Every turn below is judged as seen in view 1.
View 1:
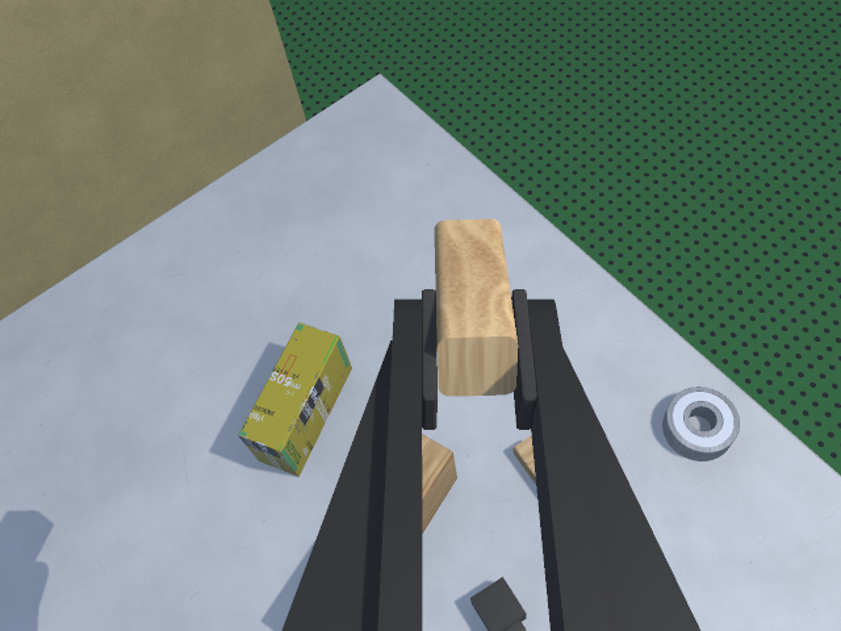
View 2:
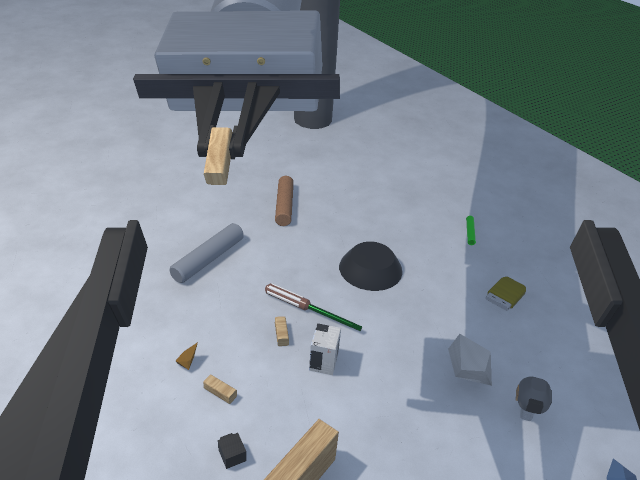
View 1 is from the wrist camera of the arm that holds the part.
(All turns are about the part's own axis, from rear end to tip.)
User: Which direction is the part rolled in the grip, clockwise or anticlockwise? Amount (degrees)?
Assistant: 2° anticlockwise
